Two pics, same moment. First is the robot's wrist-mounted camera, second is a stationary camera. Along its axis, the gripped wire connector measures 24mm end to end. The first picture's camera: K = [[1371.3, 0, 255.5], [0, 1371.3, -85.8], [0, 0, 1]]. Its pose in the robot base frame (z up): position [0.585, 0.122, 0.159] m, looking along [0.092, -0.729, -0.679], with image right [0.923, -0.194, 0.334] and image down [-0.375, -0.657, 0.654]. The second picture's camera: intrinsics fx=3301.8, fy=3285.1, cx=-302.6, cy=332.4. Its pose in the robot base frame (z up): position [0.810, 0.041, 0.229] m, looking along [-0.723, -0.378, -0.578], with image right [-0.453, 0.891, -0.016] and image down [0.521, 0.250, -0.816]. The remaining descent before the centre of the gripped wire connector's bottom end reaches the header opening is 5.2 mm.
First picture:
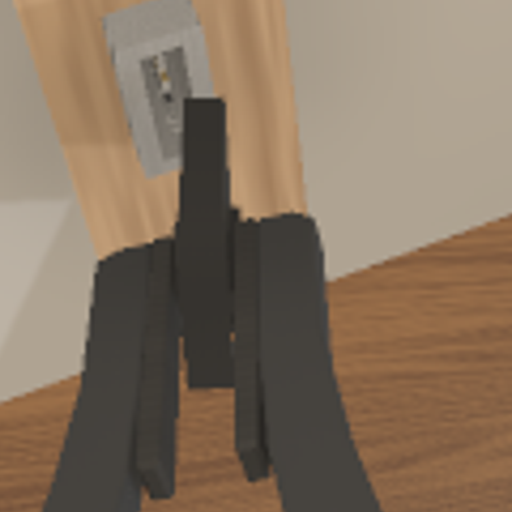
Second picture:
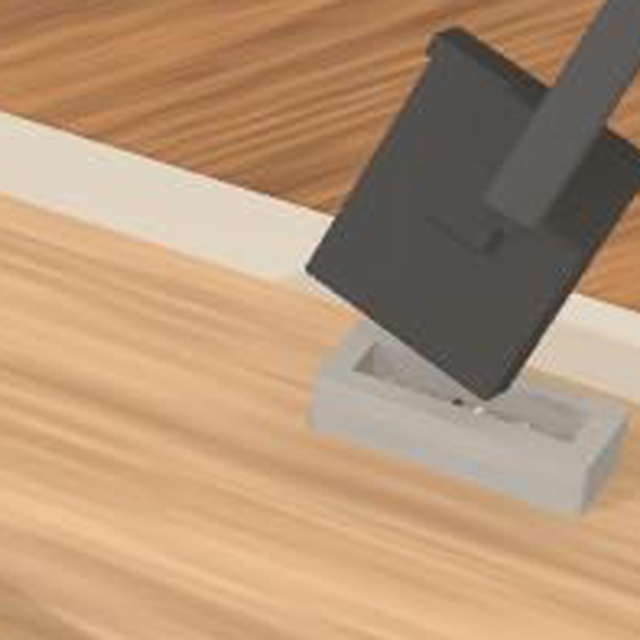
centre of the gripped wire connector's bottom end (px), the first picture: (209, 164)
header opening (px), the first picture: (172, 105)
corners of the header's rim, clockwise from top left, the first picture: (139, 59), (182, 45), (203, 147), (163, 161)
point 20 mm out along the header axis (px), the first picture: (228, 249)
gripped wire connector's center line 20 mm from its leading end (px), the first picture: (206, 288)
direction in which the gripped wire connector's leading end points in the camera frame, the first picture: [-0.01, -0.47, 0.88]
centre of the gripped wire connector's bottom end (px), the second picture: (403, 331)
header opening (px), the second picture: (470, 391)
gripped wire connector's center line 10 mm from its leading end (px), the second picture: (463, 236)
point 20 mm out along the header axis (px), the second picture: (500, 192)
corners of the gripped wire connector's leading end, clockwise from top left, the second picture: (302, 271), (324, 261), (506, 392), (485, 404)
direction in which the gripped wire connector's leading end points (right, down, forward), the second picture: [-0.39, 0.79, 0.47]
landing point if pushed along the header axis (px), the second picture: (396, 381)
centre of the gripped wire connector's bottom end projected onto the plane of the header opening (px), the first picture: (195, 129)

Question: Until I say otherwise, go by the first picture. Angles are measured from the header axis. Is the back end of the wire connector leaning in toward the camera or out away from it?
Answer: toward

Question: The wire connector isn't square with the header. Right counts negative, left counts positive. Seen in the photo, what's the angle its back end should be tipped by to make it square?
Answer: -14.4°

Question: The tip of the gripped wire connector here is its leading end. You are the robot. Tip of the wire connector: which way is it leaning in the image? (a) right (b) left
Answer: a

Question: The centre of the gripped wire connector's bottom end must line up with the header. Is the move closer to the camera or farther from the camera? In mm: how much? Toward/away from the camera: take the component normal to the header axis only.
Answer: closer, 6.0 mm

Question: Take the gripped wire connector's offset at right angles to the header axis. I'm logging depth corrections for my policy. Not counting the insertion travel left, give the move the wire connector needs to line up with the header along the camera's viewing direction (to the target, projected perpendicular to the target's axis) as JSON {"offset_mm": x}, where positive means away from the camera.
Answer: {"offset_mm": -6.0}

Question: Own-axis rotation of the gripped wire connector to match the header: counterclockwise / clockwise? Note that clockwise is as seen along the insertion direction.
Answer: counterclockwise

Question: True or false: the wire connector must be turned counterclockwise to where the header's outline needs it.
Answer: True

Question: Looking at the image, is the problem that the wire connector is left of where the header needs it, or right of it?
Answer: It's right of it.

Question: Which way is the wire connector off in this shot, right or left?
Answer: It's off to the right.

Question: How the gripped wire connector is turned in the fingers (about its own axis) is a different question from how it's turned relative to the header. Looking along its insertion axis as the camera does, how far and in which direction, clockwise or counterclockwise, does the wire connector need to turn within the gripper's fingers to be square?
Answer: It needs to turn 12.6° counterclockwise in the fingers.

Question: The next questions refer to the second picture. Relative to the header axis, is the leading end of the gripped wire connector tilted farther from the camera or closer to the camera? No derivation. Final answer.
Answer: closer
